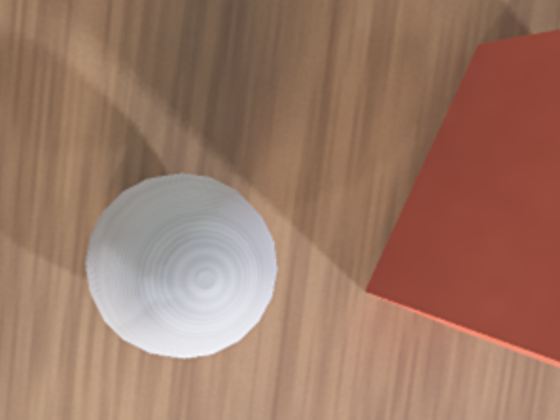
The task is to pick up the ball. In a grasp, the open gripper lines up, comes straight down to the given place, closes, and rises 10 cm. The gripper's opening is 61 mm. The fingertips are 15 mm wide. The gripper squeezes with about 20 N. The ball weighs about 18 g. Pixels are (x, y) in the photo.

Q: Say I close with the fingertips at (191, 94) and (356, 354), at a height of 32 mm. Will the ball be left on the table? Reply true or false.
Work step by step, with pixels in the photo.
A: Way in: clear.
The fingers overlap it by 3 mm from their tips.
They meet a corner or a slope.
That's too steep for friction to hold.
Answer: true
